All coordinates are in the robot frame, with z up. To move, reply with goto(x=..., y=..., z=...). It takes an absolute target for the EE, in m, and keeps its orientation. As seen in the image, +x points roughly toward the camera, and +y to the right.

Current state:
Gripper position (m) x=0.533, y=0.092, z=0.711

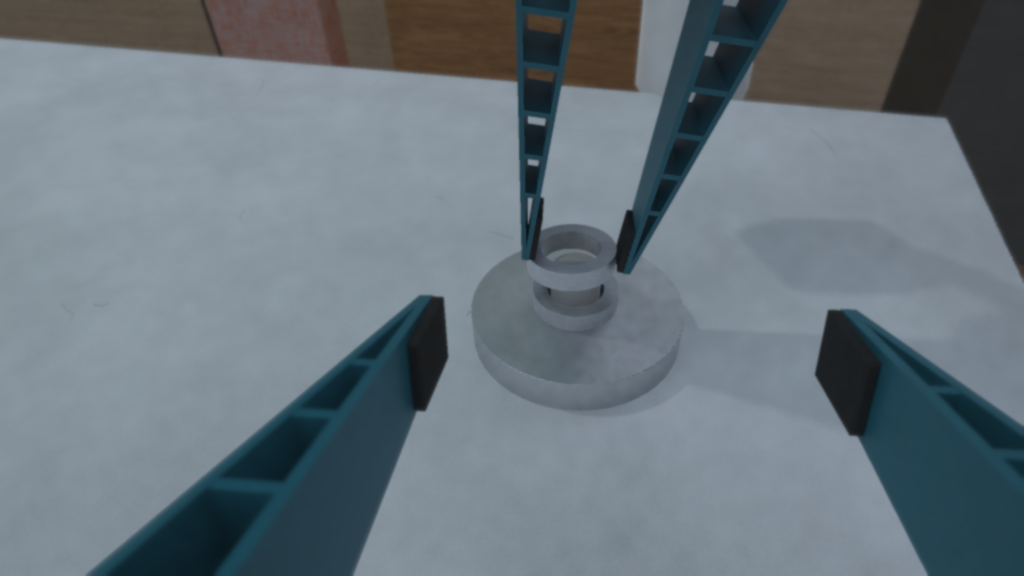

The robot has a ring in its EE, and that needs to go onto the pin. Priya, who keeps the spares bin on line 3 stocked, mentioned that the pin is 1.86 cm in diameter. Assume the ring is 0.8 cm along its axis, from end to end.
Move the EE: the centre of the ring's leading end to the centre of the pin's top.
goto(x=0.533, y=0.094, z=0.709)
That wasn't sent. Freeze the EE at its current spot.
goto(x=0.533, y=0.092, z=0.711)
